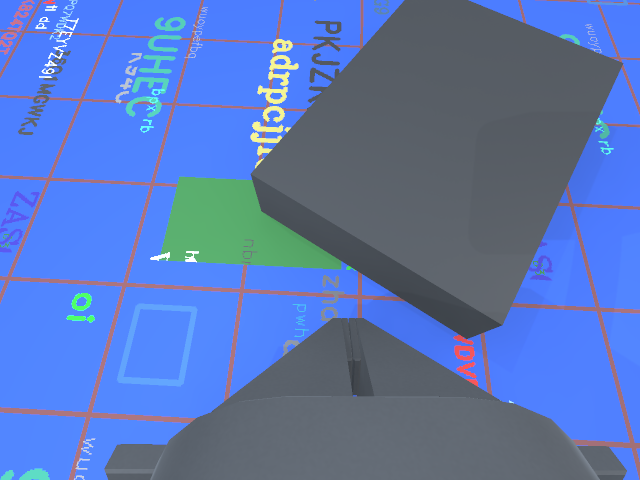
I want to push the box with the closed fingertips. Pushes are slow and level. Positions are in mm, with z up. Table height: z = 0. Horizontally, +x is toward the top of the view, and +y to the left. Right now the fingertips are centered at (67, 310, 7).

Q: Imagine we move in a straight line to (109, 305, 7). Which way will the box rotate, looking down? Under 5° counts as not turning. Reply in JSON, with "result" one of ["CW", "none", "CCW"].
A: {"result": "CW"}

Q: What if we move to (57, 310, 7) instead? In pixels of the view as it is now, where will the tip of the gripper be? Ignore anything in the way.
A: (348, 367)

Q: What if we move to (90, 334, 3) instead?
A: (279, 270)
